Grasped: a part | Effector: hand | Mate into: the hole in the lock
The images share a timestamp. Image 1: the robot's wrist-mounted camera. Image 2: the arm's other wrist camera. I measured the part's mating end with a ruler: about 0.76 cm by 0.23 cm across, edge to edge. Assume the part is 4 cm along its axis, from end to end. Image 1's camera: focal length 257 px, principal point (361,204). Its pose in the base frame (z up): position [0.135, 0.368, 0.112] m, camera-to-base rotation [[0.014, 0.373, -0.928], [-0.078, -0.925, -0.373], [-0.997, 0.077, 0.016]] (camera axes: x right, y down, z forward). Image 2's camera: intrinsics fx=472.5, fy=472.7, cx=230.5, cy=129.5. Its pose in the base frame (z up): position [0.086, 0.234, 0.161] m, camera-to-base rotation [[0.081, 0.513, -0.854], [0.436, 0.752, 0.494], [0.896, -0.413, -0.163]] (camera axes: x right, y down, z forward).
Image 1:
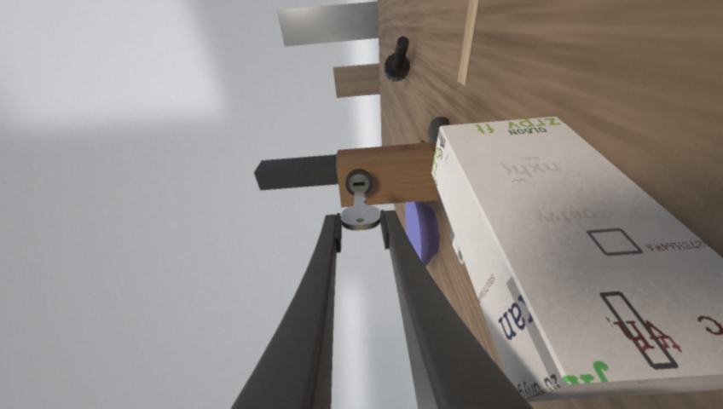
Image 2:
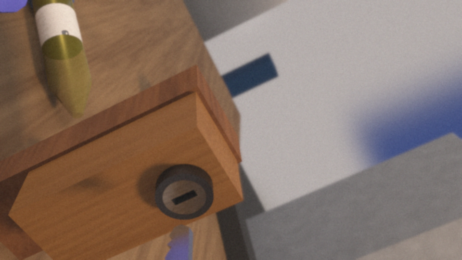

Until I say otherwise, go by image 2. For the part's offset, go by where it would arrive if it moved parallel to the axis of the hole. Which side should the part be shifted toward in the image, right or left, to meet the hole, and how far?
Right, 1 mm

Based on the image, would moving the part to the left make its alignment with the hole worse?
Yes

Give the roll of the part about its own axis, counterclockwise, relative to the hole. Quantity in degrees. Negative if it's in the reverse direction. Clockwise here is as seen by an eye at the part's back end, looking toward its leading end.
-1

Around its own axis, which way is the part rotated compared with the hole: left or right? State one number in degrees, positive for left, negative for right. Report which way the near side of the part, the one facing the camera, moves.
-1

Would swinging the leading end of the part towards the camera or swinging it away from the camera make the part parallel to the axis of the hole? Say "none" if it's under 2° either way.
towards

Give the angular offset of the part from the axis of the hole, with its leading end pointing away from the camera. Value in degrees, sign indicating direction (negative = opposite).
5

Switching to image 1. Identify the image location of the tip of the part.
(360,192)

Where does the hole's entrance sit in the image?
(359,184)

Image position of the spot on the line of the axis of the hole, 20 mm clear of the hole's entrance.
(359,194)

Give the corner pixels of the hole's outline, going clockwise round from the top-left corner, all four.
(352,182), (364,181), (365,185), (353,186)

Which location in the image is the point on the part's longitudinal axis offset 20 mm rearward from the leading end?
(360,207)

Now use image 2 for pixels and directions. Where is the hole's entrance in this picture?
(184,197)

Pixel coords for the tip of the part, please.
(179,228)

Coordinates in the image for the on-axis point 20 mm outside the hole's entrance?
(184,243)

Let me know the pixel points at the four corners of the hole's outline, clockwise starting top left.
(171,199), (193,189), (197,195), (175,205)

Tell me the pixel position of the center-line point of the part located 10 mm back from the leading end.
(178,251)

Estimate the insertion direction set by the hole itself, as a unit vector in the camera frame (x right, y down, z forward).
[-0.08, -0.51, 0.85]

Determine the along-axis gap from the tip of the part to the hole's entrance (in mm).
14

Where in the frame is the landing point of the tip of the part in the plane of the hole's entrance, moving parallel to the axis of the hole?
(180,196)

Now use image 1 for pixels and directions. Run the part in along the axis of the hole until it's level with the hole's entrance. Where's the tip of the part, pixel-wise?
(360,185)

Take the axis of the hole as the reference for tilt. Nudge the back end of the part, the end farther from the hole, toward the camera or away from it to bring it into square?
Toward the camera
